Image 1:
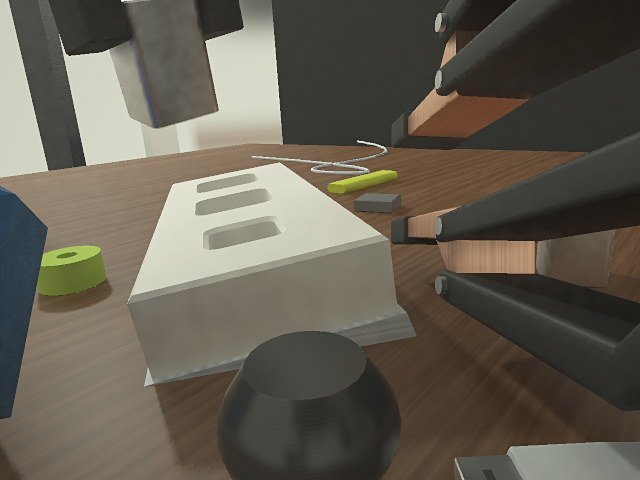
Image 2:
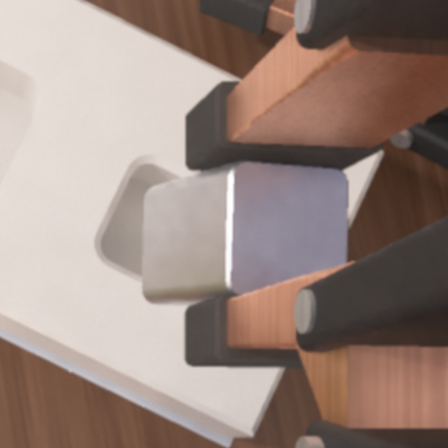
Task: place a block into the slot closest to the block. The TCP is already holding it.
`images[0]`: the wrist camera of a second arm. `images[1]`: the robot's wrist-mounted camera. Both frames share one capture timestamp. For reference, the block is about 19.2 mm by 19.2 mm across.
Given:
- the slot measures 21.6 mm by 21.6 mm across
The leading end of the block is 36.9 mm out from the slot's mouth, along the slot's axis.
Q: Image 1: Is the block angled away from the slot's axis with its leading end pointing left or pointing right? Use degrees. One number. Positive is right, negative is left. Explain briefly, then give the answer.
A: Leading end at (174,114)
20 mm back along its center line: (154,34)
If it were straight, that would be at (153,35)
The difference has a component of 1.4 px right
At about 4.07 px/mm, that's 1.4 / 4.07 = 0.3 mm
Its back end leans asin(0.3 / 20) = 1° that way, so its leading end points left
Answer: -1
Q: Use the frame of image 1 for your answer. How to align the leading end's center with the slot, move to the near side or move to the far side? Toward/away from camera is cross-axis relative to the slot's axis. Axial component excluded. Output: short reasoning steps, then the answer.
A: Image 1: leading end at (174,114), slot at (242,231)
Image 2: leading end at (195,247), slot at (167,227)
Let g be the gap along the axis, d the offset away from image 1's camera, and s the offset to the right in image 1
s ≈ -11.0 mm
In image 1 it looks 35.2 mm out along the axis: 0.96 g + 0.27 d + 0.01 s = 35.2
In image 2 it looks 5.5 mm across the axis (down is positive): -0.91 d - 0.42 s = 5.5
Solving: g = 37.1 mm, d = -1.0 mm
Answer: Far side
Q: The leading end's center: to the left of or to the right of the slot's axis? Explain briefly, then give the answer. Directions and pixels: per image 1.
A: Leading end at (174,114), slot at (242,231)
Gap along the axis ≈ 36.9 mm
Pushed straight in, it lands at (207,240)
Its miss has a component of 37.0 px left
Scale that way ≈ 3.37 px/mm
Offset = 37.0 / 3.37 = 11.0 mm
Answer: Left
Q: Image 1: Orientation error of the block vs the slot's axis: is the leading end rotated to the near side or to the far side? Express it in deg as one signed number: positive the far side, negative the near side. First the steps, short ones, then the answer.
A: If it were straight, the block would be seen about 90° from end-on
It's seen about 76° from end-on
Its back end leans 90 - 76 = 14° to the near side, so its leading end points to the far side
Answer: 14
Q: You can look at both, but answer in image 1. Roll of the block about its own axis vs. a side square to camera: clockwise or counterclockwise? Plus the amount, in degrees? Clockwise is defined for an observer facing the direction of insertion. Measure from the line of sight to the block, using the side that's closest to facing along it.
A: 22° counterclockwise
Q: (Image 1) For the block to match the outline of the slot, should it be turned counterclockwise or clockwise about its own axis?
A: Clockwise
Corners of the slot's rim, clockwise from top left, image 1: (207,230), (272,215), (283,232), (208,249)
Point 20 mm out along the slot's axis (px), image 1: (228,166)
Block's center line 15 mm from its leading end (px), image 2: (241,239)
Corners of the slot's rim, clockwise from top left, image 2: (141,154), (238,203), (193,300), (95,252)
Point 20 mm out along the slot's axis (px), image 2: (192,206)
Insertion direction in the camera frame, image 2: [-0.08, 0.05, 1.00]
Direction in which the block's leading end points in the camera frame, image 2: [-0.31, -0.03, 0.95]
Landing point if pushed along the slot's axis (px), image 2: (149,279)
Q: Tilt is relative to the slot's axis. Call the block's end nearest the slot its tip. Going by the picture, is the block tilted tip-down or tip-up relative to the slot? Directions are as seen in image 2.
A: tip-up
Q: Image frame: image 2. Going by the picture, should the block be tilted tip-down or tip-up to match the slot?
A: tip-down
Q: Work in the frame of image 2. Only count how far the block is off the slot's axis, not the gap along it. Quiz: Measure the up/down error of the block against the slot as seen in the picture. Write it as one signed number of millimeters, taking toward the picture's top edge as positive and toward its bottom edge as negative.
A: -10.4 mm
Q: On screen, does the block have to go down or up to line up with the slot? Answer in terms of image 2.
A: Up
